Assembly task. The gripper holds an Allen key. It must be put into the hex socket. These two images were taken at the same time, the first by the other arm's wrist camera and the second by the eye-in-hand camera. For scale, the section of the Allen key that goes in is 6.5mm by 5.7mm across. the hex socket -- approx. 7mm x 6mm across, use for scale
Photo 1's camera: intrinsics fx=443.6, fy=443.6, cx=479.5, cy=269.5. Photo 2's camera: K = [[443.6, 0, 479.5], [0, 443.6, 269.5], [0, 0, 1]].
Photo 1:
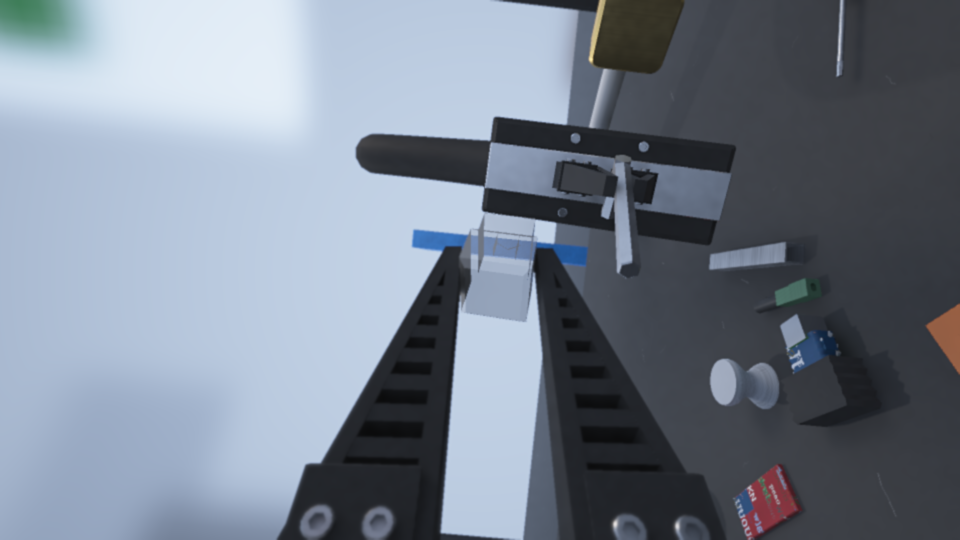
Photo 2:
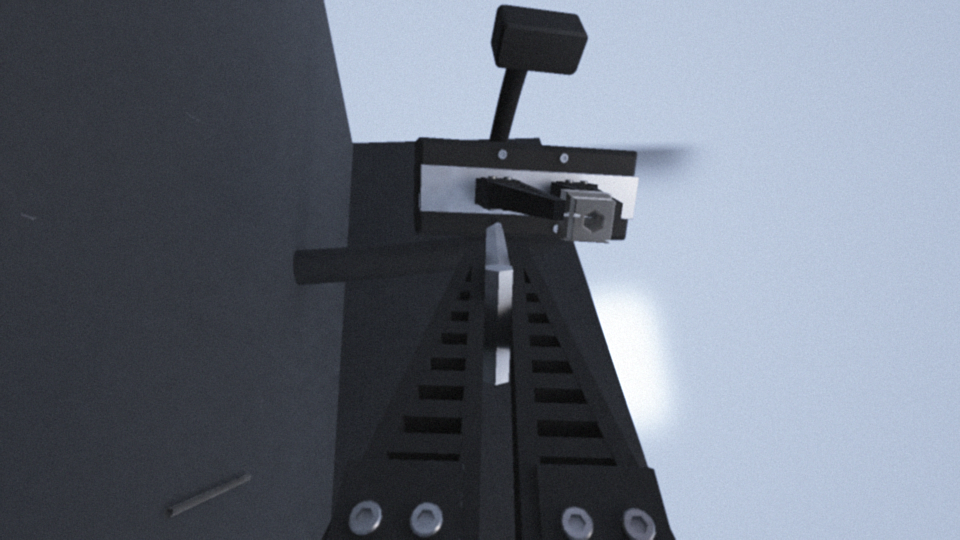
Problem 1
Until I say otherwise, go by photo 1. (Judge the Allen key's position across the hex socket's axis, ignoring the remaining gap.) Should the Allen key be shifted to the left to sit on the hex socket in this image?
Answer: Yes
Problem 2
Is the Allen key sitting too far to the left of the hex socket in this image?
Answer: No
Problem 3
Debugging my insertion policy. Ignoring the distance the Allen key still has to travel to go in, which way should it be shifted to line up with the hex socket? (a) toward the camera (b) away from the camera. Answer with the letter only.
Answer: a
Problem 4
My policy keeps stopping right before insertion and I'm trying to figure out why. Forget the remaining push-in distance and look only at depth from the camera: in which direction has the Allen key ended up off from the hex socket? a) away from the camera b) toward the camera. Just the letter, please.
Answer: a
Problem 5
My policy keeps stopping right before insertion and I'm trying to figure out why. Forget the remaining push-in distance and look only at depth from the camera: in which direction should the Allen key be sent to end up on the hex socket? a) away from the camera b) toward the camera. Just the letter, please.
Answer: b
